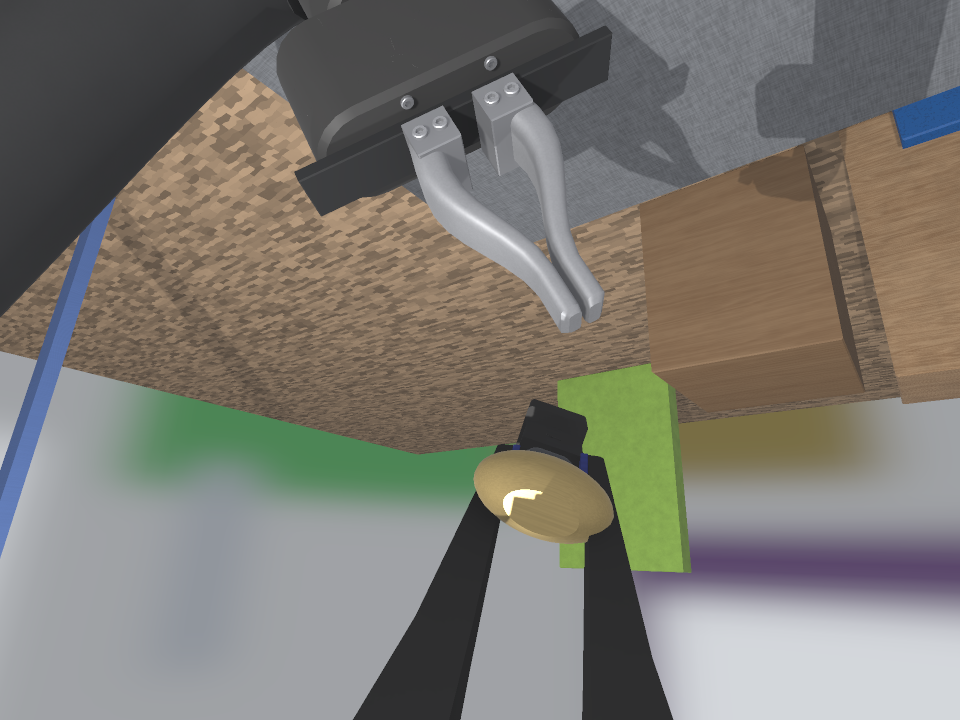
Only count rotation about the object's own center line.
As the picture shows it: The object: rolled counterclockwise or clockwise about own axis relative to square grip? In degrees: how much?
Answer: Clockwise, 13°

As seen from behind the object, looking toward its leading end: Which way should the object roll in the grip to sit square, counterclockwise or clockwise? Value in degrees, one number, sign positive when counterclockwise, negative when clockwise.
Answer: 13

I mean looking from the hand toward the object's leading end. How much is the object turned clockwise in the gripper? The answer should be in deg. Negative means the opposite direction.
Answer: 13
